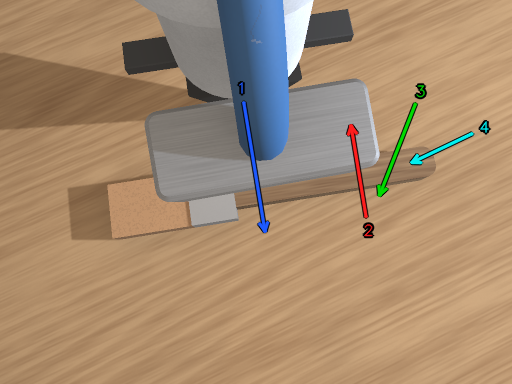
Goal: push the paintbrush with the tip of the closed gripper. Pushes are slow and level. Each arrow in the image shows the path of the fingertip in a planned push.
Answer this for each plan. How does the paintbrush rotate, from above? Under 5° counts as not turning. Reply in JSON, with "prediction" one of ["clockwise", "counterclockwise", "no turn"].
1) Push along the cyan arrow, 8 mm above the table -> {"prediction": "no turn"}
